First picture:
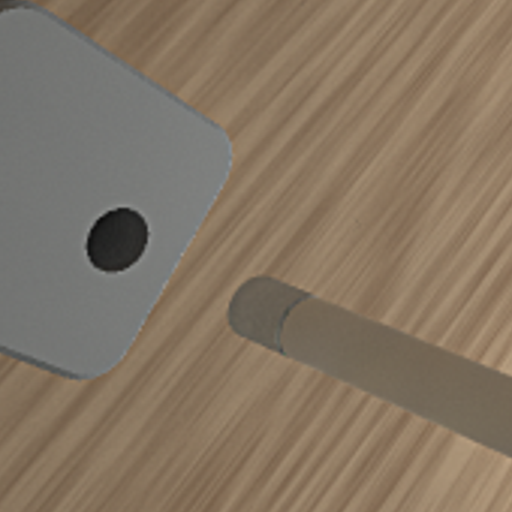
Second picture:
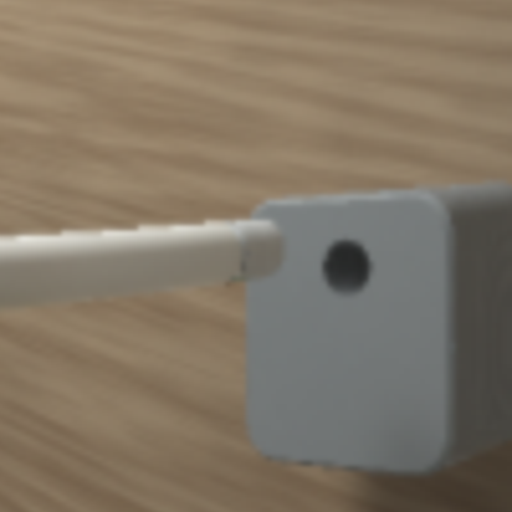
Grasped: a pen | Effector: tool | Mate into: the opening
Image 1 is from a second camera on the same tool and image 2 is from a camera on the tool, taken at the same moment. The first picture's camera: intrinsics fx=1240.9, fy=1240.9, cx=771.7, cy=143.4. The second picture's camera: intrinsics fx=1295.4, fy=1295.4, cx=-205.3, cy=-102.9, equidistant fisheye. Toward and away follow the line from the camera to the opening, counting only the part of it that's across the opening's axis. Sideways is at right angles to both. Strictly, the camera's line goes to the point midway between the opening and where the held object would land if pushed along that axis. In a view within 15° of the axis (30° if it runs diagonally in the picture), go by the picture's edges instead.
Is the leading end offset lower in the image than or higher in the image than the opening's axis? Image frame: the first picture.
lower
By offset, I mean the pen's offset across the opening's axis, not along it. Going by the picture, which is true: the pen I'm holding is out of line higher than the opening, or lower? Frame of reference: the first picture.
lower
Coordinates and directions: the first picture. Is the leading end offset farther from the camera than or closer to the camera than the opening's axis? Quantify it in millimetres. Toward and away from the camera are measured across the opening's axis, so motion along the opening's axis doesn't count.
5.2 mm farther
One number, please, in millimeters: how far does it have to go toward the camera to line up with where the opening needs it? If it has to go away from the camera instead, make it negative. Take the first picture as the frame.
+5.2 mm
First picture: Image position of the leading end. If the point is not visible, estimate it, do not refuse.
(251, 304)
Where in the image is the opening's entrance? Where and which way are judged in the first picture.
(118, 240)
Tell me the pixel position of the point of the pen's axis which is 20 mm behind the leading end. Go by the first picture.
(345, 344)
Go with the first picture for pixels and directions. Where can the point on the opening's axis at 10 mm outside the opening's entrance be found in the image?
(160, 254)
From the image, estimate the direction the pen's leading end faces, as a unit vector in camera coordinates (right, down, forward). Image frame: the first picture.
[-0.85, -0.22, 0.47]
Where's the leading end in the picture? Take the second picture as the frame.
(264, 248)
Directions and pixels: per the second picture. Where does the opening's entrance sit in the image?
(346, 268)
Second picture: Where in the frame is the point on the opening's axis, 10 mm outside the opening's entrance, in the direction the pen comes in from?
(313, 273)
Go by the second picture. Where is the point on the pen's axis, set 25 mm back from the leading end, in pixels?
(166, 259)
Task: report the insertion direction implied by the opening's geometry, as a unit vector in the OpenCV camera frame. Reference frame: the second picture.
[0.85, 0.12, 0.52]
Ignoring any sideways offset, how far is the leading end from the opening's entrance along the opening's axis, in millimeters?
26.0 mm
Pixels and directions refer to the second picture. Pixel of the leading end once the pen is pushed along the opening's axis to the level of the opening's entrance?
(354, 236)
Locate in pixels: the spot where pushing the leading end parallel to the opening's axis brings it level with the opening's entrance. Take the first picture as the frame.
(138, 264)
